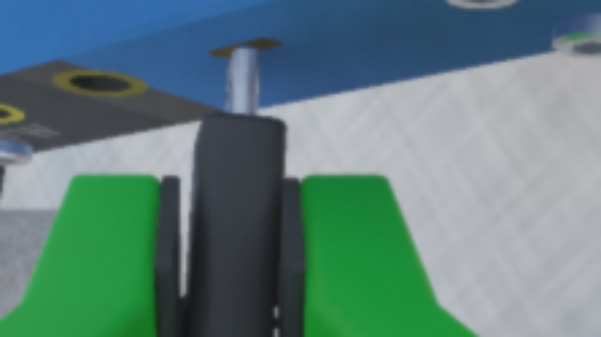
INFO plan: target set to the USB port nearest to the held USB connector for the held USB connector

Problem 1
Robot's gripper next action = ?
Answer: Twist the held USB connector 39° clockwise, as seen from its tail end. Then guide it straight in.
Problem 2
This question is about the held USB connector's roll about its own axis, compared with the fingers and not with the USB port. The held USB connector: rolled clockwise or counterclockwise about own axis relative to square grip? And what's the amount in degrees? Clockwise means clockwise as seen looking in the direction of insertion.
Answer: Clockwise, 5°
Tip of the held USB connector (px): (244, 58)
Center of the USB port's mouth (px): (244, 48)
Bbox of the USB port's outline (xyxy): [208, 38, 281, 57]
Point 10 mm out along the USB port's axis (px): (238, 151)
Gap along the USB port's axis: 1.0 mm
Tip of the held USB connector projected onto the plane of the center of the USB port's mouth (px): (244, 48)
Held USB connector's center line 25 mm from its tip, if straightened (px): (229, 318)
